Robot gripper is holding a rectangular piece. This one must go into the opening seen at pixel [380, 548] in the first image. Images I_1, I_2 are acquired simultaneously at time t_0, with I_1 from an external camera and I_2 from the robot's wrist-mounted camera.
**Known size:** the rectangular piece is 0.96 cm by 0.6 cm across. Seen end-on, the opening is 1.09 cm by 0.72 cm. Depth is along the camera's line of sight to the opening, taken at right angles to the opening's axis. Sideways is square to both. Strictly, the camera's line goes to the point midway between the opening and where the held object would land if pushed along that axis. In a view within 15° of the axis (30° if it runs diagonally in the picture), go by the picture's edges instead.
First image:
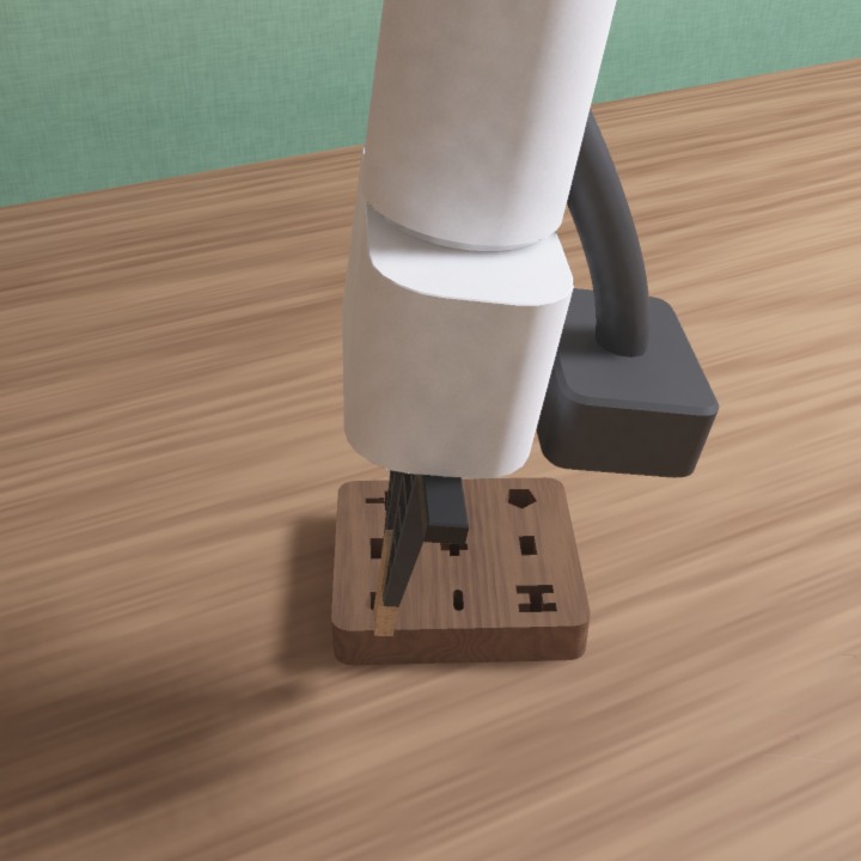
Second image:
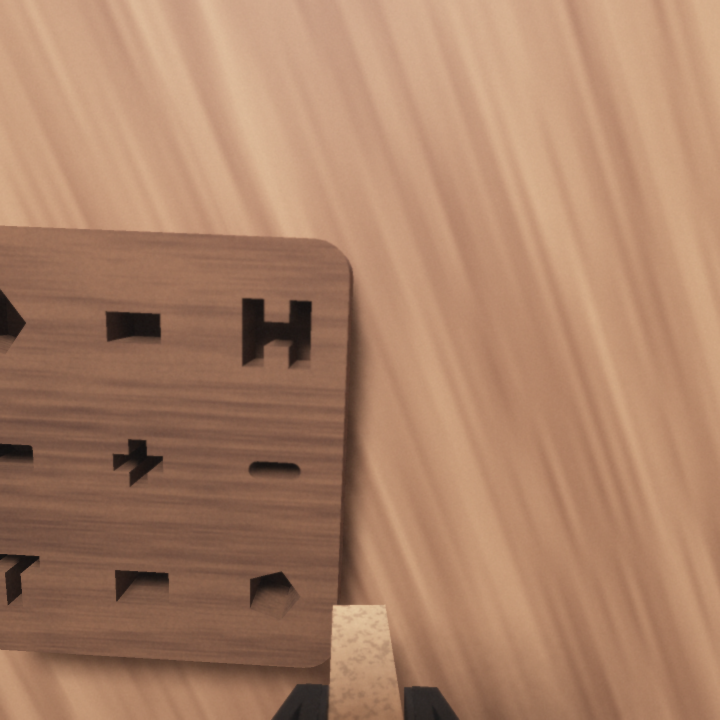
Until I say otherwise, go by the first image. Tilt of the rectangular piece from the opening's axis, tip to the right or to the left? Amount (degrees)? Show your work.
Tip at (383, 624)
10 mm back along its center line: (386, 603)
If it were straight, that would be at (382, 602)
The difference has a component of 3.9 px to the right
At about 3.2 px/mm, that's 3.9 / 3.2 = 1.2 mm
Its back end leans asin(1.2 / 10) = 7° that way, so its tip points to the left
Answer: 7° left

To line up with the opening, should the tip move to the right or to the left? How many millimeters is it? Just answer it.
0.2 mm left

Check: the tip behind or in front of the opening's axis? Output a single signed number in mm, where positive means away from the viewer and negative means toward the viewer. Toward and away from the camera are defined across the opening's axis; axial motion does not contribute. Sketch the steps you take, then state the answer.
The first image: tip at (383, 624), opening at (380, 548)
The second image: tip at (359, 620), opening at (142, 587)
Let g be the gap along the axis, d the offset away from the first image's camera, and s the offset to the right in the first image
s ≈ 0.2 mm
In the first image it looks -24.2 mm out along the axis: 0.74 g + 0.67 d = -24.2
In the second image it looks 35.3 mm across the axis (right is positive): -0.81 d - 0.59 s = 35.3
Solving: g = 6.9 mm, d = -43.7 mm
Answer: -43.7

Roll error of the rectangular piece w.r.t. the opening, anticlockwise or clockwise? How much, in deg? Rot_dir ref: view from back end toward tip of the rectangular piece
2° anticlockwise

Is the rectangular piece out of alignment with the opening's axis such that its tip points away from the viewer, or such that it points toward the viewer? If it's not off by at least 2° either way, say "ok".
away

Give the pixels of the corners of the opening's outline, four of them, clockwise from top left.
(370, 538), (390, 537), (390, 558), (369, 559)

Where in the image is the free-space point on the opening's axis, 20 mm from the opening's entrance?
(378, 505)

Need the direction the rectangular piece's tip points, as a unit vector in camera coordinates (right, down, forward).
[-0.13, 0.77, 0.63]

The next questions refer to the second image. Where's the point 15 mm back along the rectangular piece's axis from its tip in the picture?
(362, 678)

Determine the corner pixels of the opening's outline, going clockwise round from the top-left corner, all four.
(114, 569), (168, 572), (169, 605), (116, 602)

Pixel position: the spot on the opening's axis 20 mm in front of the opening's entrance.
(82, 667)

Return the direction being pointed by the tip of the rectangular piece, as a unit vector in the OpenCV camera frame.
[-0.03, -0.04, 1.00]

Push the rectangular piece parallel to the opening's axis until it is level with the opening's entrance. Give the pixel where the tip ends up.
(360, 595)

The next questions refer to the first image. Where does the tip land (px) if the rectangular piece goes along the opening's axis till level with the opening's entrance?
(383, 640)
